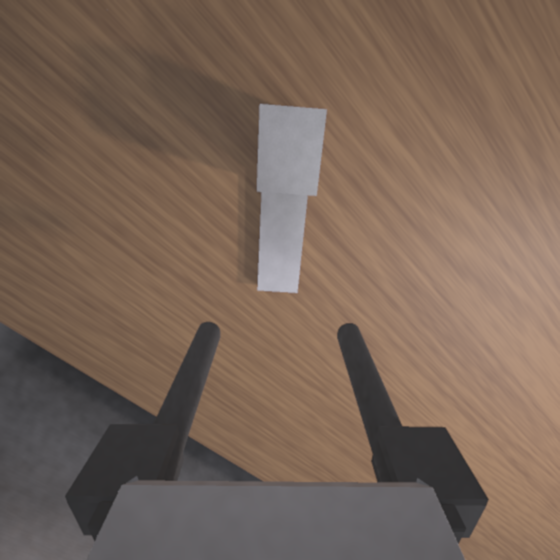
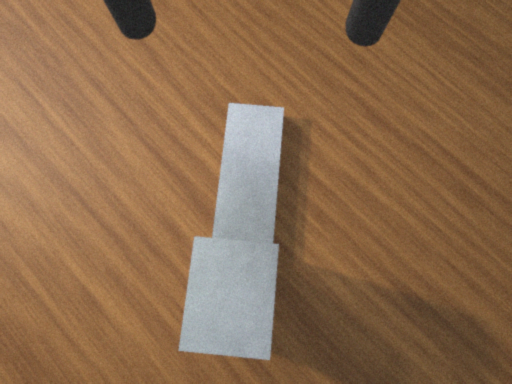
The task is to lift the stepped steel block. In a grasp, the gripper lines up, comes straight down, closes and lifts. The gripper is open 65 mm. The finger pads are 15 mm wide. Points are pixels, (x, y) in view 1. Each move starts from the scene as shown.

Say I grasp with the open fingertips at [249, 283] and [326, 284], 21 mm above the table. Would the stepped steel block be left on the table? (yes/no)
yes

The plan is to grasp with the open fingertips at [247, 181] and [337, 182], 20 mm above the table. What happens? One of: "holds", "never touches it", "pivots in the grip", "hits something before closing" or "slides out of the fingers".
holds

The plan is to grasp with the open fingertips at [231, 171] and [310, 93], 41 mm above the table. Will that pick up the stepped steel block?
No.

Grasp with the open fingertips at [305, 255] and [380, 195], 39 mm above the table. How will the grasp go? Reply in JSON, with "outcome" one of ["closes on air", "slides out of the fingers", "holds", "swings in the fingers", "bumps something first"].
{"outcome": "closes on air"}

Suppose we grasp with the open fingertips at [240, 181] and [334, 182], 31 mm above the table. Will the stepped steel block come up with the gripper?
Yes.
